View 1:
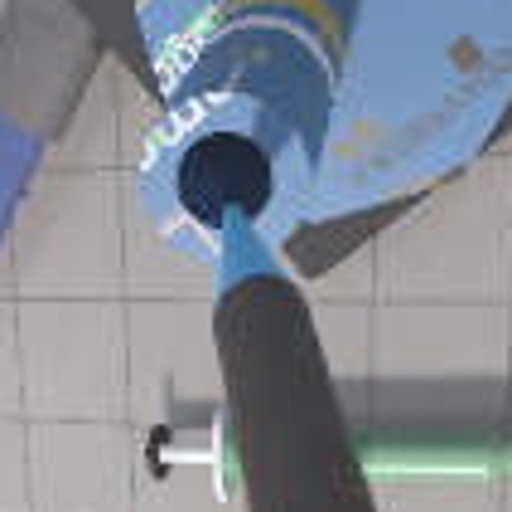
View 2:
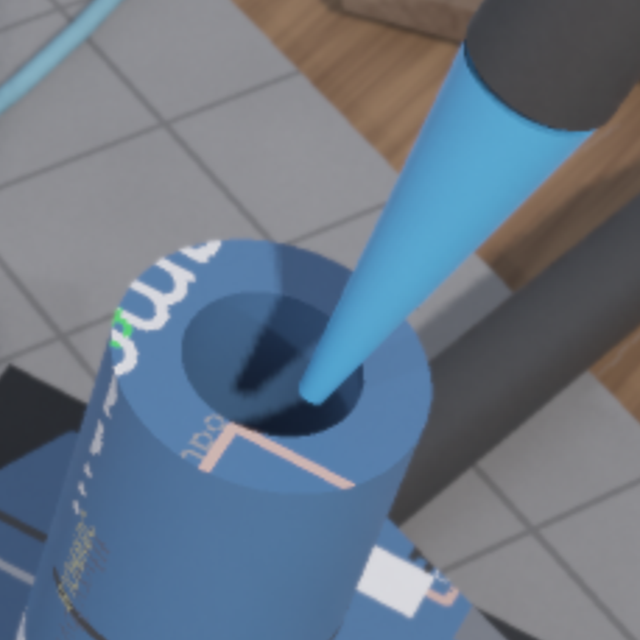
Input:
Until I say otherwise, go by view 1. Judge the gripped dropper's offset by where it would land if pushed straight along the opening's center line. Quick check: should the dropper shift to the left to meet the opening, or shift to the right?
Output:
It should shift to the left.
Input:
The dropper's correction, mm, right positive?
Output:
-2.5 mm
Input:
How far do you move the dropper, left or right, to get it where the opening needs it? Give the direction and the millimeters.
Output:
2.5 mm left
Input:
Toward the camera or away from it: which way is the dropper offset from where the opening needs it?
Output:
Away
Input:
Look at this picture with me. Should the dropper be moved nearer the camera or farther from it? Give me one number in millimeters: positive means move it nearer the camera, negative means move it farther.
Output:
+3.1 mm
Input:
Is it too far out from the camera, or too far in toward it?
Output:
Too far out from the camera, 3.1 mm.
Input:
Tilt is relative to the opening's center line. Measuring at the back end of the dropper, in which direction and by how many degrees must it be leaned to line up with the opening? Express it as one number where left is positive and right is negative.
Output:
+13.1°
